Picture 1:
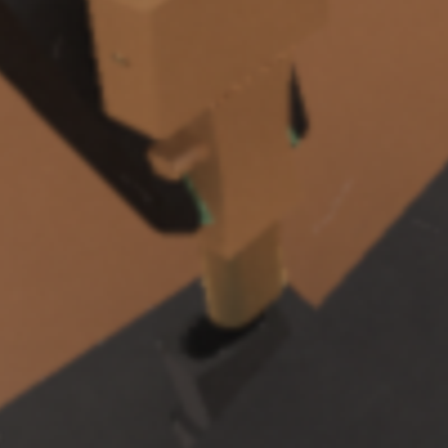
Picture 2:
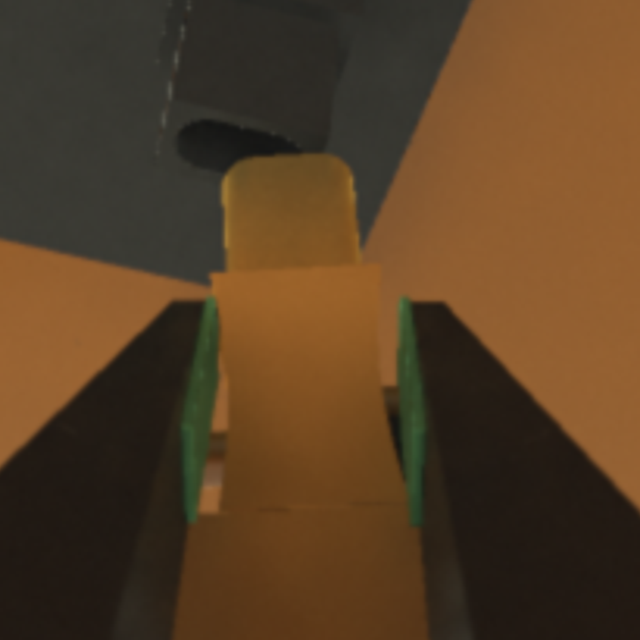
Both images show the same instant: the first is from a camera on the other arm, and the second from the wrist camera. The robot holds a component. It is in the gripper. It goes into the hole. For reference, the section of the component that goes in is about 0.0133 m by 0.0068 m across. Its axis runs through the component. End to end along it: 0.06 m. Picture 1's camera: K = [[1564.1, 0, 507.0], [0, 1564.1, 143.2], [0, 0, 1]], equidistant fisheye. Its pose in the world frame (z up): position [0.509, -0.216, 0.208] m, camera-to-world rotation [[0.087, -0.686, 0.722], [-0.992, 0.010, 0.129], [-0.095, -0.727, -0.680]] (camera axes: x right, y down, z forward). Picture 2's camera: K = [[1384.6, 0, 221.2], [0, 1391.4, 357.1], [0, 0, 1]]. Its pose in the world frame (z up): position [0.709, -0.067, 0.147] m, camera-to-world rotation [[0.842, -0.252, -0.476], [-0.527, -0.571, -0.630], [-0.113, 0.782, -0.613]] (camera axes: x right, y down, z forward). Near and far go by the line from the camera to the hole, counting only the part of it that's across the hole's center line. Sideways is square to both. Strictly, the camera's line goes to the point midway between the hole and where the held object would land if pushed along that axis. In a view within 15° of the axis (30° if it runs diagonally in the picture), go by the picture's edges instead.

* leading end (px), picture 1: (247, 299)
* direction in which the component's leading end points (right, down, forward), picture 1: [-0.03, 0.79, 0.62]
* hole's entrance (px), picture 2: (239, 153)
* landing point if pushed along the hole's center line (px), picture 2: (288, 163)
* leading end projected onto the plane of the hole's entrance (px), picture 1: (250, 308)
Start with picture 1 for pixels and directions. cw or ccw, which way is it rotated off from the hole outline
ccw
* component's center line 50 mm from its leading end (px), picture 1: (215, 9)
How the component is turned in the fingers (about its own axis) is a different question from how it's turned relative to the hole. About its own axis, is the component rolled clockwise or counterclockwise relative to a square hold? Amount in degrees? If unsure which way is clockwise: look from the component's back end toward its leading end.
0.0°
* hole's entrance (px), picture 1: (221, 328)
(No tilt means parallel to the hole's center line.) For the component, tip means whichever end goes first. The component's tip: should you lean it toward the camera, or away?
away
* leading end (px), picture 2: (287, 177)
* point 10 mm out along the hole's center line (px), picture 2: (228, 223)
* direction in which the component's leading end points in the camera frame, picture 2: [-0.03, -0.81, 0.58]
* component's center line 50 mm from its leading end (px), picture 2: (320, 627)
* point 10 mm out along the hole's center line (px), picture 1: (205, 282)
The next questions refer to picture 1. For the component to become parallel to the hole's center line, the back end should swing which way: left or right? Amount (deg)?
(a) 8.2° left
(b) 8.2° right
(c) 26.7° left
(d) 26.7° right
a
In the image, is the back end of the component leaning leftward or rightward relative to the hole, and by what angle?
Rightward, 8.2°
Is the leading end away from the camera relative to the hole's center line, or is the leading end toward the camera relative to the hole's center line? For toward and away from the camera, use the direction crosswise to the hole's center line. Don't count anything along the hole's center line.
away
